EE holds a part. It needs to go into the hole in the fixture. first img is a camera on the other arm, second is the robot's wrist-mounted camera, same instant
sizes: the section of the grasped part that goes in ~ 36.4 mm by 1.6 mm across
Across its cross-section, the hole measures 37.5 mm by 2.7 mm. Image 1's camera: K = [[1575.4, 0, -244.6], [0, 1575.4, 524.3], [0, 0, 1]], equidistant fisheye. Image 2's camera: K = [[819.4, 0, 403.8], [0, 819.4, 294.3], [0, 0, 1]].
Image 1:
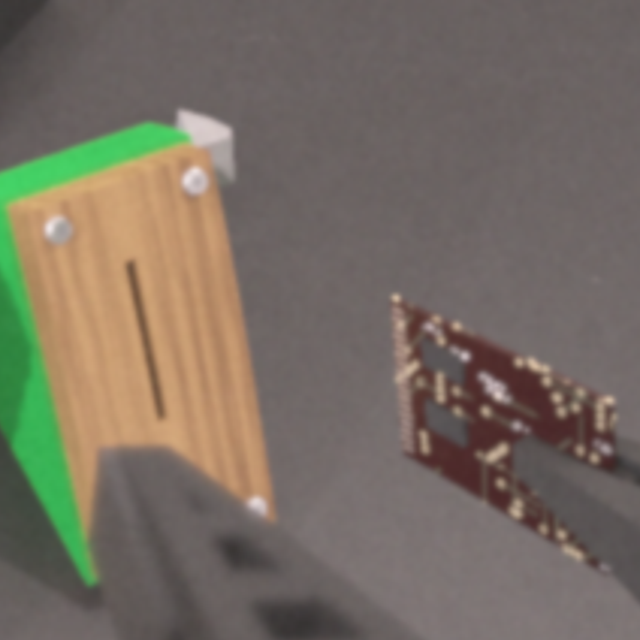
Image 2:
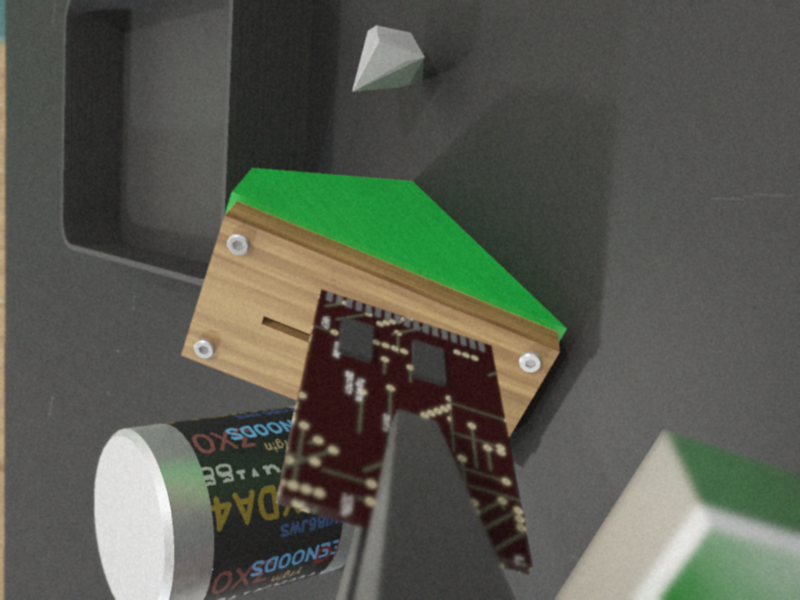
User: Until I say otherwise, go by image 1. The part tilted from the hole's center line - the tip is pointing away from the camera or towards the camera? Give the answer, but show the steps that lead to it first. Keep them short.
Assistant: If it were straight, the part would be seen about 42° from end-on
It's seen about 48° from end-on
Its back end leans 48 - 42 = 6° away from the camera, so its tip points towards the camera
Answer: Towards
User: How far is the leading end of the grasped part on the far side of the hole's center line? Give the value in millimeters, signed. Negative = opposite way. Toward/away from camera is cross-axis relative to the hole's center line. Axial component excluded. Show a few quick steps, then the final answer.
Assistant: Image 1: tip at (399, 376), hole at (147, 341)
Image 2: tip at (406, 320), hole at (329, 346)
Let g be the gap along the axis, d the offset away from image 1's camera, and s the offset downward in image 1
s ≈ -15.6 mm
In image 1 it looks 50.2 mm out along the axis: 0.54 g + 0.84 d + 0.04 s = 50.2
In image 2 it looks -10.1 mm out along the axis: 0.55 g - 0.62 d + 0.56 s = -10.1
Solving: g = 38.1 mm, d = 36.0 mm
Answer: 36.0
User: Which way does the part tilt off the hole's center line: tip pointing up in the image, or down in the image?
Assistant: Up
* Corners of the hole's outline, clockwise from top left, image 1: (124, 262), (135, 258), (168, 418), (158, 422)
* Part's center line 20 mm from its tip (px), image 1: (465, 411)
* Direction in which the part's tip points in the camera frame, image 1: [-0.34, -0.40, 0.85]
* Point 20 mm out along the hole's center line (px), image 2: (313, 389)
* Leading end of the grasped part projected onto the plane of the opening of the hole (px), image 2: (423, 242)
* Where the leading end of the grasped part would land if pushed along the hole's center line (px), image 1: (297, 332)
